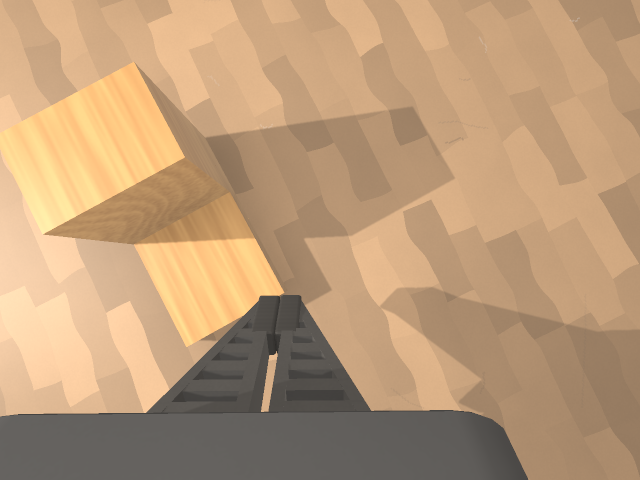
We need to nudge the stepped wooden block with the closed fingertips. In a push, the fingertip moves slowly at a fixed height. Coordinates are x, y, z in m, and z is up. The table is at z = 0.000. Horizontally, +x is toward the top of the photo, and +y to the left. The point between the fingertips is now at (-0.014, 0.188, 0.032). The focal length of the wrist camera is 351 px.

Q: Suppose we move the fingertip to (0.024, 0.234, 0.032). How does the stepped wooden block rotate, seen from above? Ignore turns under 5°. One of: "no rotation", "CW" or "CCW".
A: no rotation
